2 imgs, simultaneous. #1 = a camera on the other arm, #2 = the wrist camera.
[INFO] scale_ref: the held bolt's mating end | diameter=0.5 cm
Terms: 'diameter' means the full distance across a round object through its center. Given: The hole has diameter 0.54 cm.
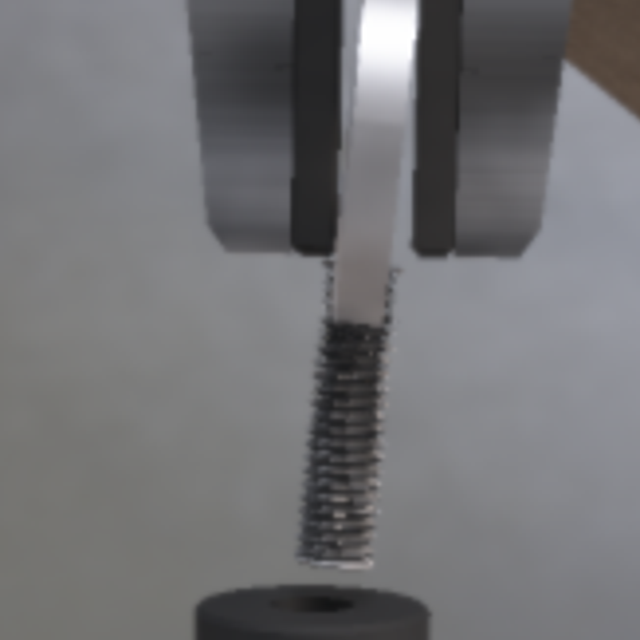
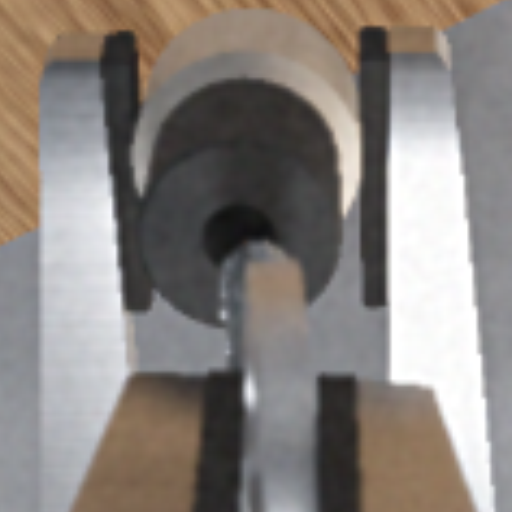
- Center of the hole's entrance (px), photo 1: [312, 604]
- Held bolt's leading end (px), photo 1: [333, 563]
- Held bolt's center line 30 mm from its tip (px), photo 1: [384, 38]
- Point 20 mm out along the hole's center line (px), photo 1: [315, 268]
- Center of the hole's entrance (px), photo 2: [238, 238]
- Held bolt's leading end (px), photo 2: [255, 273]
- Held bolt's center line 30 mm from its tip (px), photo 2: [282, 489]
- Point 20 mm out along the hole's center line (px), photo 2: [226, 368]
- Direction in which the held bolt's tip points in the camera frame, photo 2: [-0.08, -0.43, 0.90]
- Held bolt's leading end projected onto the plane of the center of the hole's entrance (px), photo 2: [257, 256]
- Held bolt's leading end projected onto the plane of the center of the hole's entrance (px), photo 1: [332, 608]
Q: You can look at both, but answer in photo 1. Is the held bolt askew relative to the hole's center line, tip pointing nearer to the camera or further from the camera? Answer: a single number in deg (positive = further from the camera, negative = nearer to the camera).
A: -0.2
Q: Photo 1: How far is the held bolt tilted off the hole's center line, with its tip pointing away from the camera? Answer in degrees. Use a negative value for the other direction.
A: -0.2
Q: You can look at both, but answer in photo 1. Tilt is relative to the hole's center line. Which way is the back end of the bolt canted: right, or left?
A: It's canted right.
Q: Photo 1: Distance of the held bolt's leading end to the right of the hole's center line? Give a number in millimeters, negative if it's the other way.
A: 1.2
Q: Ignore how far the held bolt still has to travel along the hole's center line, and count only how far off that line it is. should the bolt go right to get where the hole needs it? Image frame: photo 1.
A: no
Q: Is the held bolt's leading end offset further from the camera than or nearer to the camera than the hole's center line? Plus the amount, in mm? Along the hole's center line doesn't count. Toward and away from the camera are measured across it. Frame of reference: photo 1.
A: Nearer, 1.4 mm
